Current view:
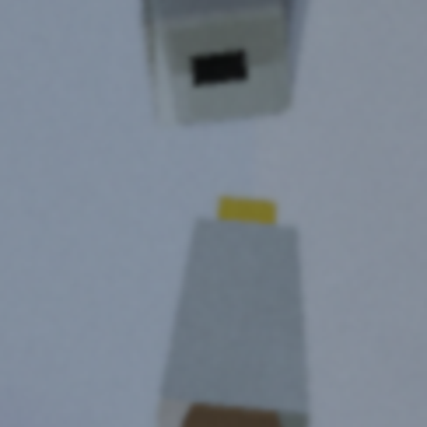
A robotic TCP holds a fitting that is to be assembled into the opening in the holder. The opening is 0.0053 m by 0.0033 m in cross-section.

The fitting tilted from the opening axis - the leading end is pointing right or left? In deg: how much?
4° right

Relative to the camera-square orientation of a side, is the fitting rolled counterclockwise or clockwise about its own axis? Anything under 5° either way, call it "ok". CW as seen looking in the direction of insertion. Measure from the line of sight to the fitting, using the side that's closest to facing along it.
ok

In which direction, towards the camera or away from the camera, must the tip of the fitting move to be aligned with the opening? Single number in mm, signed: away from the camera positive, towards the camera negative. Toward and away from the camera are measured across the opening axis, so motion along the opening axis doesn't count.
-0.2

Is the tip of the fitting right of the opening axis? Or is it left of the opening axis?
right

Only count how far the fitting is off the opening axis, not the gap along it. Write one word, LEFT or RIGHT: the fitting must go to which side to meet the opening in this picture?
LEFT

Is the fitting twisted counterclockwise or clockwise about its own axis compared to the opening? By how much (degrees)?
12° clockwise

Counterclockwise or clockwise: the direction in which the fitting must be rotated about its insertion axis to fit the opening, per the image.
counterclockwise

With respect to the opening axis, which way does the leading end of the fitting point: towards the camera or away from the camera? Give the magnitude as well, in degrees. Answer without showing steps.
3° away

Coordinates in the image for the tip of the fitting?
[246, 212]

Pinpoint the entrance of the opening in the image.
[219, 68]

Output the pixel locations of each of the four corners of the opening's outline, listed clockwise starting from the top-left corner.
[189, 55], [245, 48], [249, 80], [193, 87]

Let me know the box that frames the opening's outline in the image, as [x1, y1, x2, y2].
[189, 48, 249, 87]

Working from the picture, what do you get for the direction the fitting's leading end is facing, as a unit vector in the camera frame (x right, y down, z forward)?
[0.08, -0.54, 0.84]

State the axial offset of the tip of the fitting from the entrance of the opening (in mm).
28.1
